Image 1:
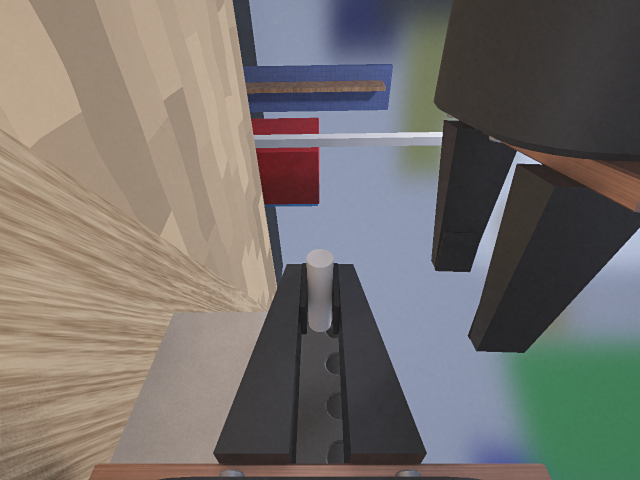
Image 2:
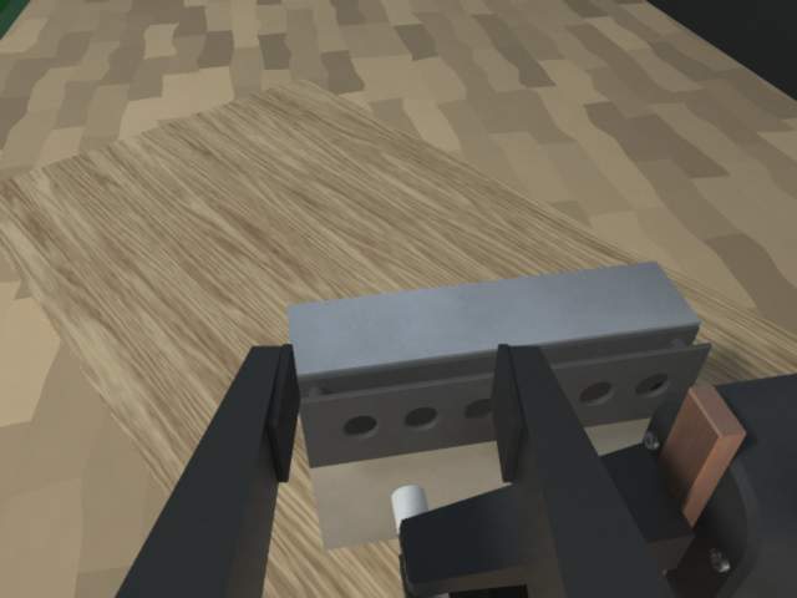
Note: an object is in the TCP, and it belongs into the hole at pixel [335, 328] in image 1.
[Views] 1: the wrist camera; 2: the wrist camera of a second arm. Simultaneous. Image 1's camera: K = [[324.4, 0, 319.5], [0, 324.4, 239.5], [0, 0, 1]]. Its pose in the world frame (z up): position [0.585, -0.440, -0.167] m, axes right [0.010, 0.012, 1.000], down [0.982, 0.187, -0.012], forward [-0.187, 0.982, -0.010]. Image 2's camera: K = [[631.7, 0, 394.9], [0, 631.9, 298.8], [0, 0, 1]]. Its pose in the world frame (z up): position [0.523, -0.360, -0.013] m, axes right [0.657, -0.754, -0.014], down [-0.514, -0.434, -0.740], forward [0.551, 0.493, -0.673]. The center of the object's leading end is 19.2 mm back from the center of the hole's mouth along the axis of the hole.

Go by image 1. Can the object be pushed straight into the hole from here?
No. Shift the object 6.9 mm right and 10.4 mm farther from the camera. Then slide it straight in.
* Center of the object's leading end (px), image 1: (319, 322)
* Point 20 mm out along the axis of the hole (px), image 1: (336, 301)
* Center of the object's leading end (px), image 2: (408, 495)
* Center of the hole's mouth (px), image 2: (361, 427)
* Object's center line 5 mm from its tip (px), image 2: (411, 511)
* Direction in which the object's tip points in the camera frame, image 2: [-0.16, -0.65, 0.74]
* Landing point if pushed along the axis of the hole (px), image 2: (396, 437)
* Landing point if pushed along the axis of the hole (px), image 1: (320, 348)

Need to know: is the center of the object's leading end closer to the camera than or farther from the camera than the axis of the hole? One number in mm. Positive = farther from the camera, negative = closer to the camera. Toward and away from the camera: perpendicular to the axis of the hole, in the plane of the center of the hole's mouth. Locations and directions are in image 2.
7.8

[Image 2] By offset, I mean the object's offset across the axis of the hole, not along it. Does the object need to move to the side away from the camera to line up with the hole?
No
